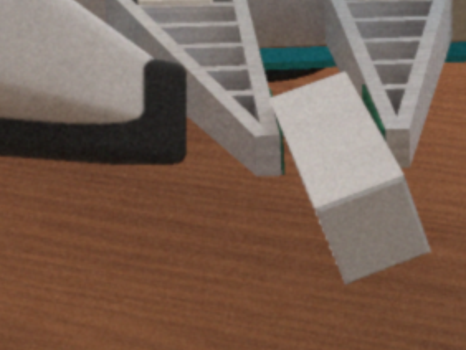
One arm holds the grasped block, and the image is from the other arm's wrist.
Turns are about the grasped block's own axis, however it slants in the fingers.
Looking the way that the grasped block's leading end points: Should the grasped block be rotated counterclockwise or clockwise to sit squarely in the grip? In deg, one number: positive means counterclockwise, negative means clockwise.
18
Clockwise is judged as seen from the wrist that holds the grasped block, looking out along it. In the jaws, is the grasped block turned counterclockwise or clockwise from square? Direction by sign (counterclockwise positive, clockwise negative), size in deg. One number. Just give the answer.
-18
